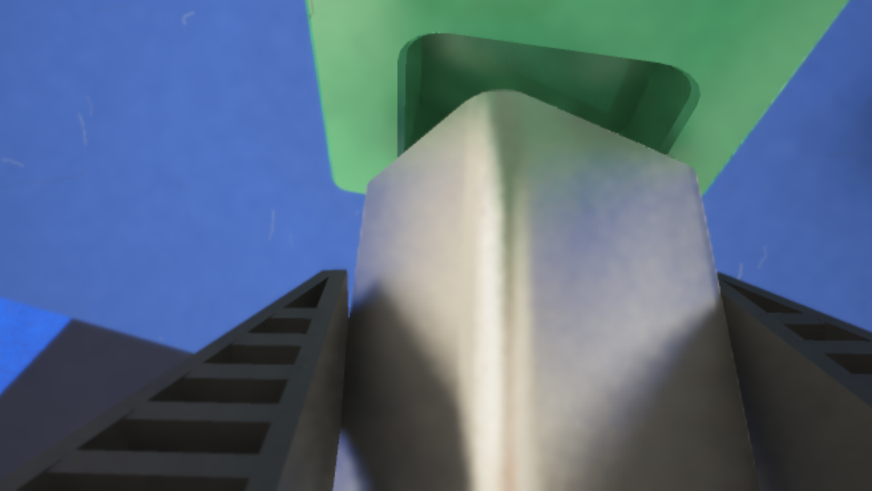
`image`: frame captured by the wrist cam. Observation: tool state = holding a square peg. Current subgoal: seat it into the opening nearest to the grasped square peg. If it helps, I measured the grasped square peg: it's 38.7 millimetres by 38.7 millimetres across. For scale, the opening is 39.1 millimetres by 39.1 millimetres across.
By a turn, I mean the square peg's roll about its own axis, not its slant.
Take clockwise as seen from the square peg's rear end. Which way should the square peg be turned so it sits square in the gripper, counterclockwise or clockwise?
counterclockwise
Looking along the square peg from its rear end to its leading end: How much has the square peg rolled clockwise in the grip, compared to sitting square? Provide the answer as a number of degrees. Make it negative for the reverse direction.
30.8
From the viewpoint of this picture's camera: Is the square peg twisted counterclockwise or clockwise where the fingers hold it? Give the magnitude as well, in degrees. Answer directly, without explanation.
clockwise, 30.8 degrees
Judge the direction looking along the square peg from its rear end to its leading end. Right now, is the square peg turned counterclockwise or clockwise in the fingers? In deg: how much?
clockwise, 30.8 degrees
